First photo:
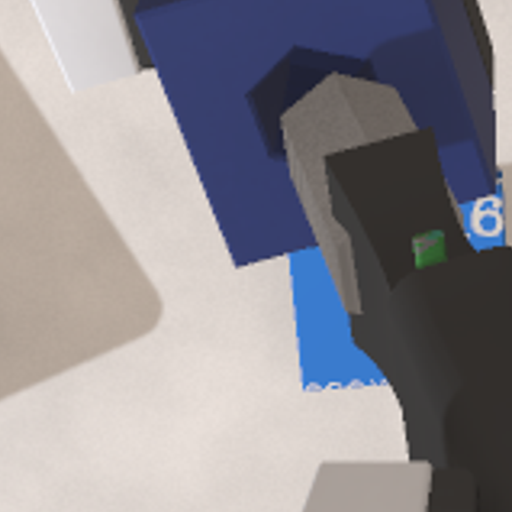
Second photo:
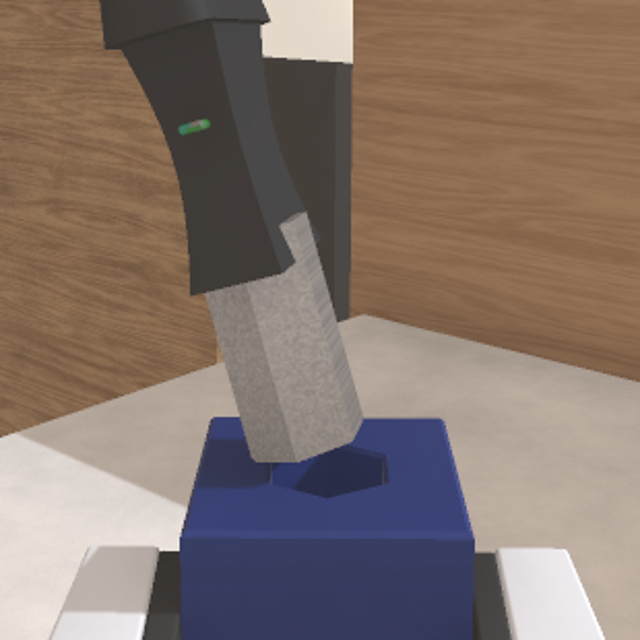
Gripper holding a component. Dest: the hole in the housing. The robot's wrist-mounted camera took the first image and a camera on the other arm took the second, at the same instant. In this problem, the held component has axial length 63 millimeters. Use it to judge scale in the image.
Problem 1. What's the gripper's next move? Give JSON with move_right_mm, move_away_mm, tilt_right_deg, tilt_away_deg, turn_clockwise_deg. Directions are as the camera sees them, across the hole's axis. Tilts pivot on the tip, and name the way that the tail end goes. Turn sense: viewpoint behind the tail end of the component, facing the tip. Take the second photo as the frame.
{"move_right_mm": 1.3, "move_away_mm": -1.1, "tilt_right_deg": 16, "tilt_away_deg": -6, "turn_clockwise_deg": -10}
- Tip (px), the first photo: (341,127)
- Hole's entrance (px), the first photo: (319,109)
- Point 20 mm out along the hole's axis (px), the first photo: (295,267)
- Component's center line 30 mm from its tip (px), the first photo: (462,385)
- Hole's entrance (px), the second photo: (327,467)
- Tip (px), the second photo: (309,442)
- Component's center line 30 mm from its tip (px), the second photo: (204,68)
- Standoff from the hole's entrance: 2 mm
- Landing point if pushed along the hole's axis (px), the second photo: (309,462)
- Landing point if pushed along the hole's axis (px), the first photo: (342,116)
